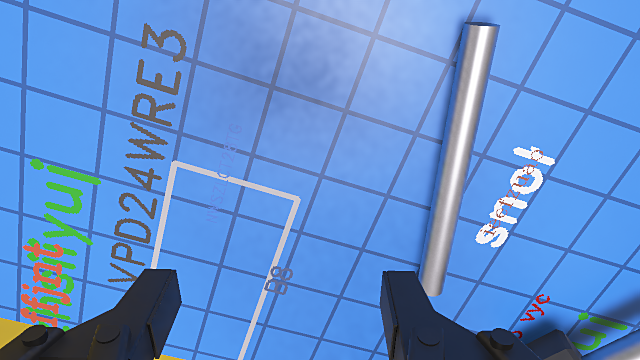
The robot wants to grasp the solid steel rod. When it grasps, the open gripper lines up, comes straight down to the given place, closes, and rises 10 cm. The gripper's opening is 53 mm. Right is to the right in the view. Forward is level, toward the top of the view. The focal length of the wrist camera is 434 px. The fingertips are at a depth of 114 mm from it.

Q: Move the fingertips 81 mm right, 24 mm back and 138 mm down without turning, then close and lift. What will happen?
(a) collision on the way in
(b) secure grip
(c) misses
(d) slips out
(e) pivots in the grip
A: b

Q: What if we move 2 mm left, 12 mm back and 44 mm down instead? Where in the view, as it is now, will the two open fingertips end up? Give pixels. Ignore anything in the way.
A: (212, 230) and (357, 231)
